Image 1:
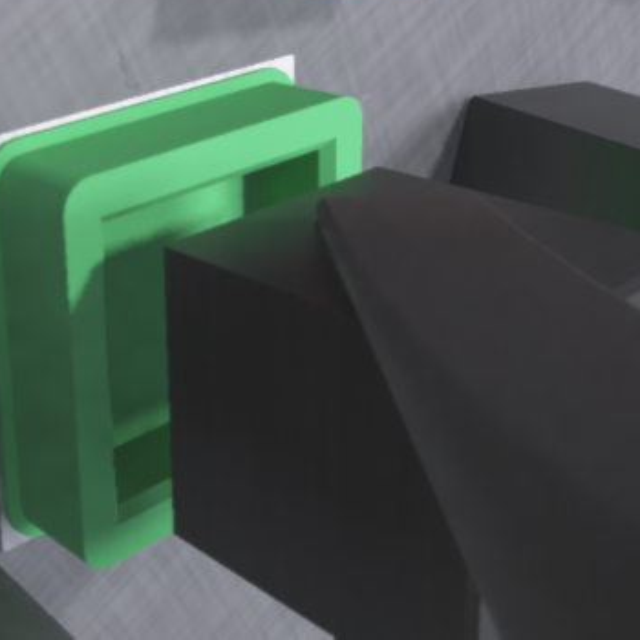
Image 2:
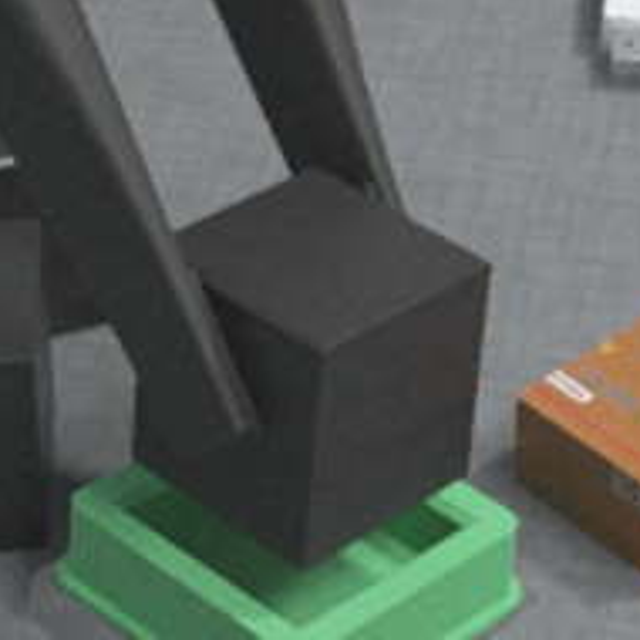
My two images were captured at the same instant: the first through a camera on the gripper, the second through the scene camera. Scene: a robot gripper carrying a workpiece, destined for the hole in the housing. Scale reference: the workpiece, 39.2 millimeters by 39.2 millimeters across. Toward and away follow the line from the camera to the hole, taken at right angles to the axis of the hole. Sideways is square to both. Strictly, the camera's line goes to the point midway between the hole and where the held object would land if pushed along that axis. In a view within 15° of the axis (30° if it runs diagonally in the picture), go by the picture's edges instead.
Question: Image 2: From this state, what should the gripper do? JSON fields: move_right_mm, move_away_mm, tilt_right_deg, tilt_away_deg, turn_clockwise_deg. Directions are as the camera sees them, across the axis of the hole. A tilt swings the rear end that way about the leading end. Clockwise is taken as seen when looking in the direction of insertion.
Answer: {"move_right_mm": -0.2, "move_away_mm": -0.1, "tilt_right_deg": 0, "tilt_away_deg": 0, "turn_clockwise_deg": 0}
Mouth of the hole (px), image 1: (229, 325)
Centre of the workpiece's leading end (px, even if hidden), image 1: (272, 342)
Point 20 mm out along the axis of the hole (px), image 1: (349, 376)
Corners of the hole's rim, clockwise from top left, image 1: (111, 226), (328, 150), (326, 406), (124, 510)
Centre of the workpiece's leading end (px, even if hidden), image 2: (299, 472)
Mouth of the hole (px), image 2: (295, 510)
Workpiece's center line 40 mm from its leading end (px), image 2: (317, 264)
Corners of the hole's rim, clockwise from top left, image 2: (123, 502), (292, 411), (466, 519), (298, 621)
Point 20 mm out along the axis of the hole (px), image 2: (303, 409)
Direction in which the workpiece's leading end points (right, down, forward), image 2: [-0.07, 0.91, 0.41]
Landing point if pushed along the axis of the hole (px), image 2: (296, 510)
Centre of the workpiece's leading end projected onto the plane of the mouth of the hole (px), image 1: (229, 323)
